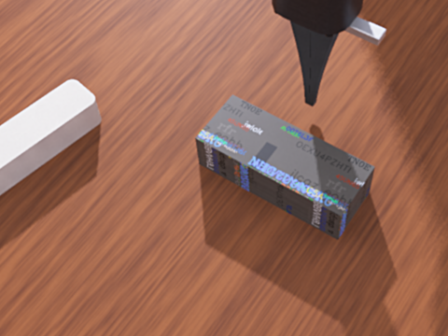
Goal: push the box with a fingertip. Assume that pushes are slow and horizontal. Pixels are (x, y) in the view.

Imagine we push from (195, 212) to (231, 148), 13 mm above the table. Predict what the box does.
It slides, and turns clockwise by about 15° (seen from above).
